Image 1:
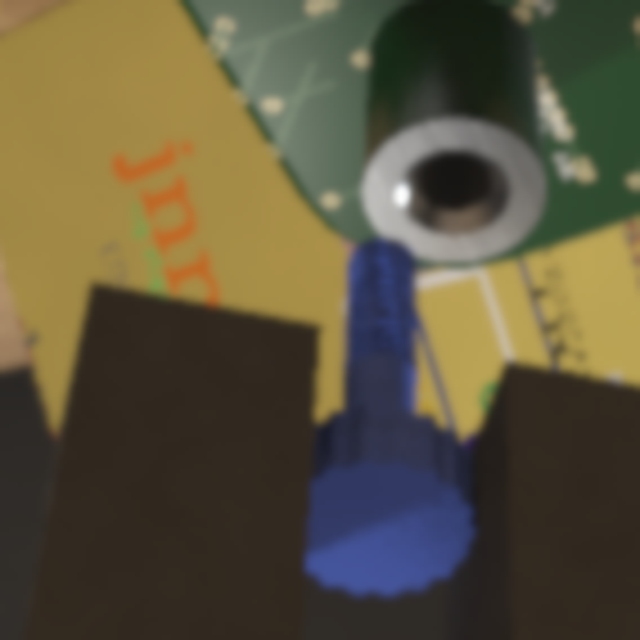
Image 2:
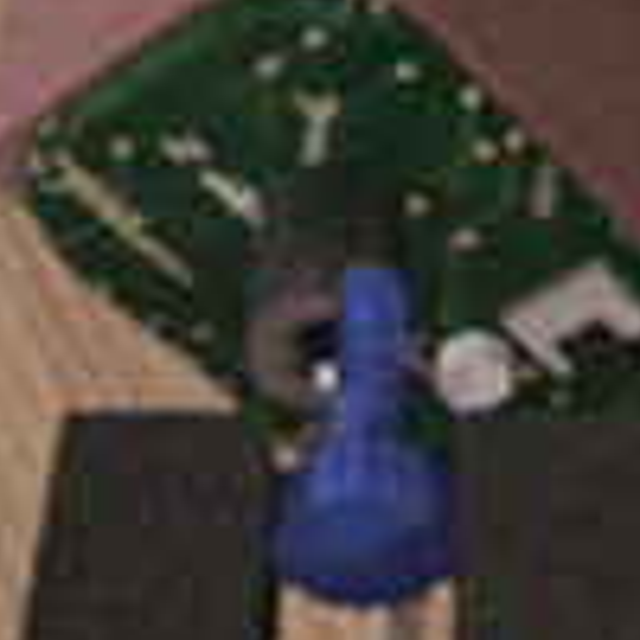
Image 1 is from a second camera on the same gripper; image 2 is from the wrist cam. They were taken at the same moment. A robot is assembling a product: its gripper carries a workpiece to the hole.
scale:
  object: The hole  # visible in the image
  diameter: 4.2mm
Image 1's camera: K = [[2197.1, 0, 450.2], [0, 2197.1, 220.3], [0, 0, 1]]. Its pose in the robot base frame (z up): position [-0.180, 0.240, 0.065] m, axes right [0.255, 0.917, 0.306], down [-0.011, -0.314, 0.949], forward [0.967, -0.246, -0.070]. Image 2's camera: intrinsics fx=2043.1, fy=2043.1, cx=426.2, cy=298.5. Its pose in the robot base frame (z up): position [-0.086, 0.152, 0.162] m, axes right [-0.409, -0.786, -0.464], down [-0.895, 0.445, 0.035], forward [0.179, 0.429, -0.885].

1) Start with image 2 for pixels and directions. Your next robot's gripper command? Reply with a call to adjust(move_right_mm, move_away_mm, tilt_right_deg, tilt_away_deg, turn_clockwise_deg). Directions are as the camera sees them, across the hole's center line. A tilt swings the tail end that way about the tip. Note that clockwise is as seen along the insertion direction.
adjust(-2.3, 5.8, 0, 0, 0)
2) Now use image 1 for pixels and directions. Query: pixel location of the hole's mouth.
[454, 192]
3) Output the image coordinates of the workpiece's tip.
[382, 262]
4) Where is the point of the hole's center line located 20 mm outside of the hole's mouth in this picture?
[459, 458]
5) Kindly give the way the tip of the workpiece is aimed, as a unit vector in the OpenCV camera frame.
[-0.01, -0.64, 0.77]
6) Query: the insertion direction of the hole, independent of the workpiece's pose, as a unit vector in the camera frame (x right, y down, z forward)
[-0.01, -0.64, 0.77]
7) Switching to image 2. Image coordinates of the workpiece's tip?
[371, 287]
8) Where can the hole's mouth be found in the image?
[329, 353]
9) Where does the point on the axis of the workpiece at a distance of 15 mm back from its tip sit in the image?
[365, 482]
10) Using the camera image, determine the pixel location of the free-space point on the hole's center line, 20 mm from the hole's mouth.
[316, 621]
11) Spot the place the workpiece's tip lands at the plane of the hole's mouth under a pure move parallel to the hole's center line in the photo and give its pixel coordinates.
[371, 285]
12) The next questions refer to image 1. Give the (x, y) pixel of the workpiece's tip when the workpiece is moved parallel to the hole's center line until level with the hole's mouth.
[382, 260]
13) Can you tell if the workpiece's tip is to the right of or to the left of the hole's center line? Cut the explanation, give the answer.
Left
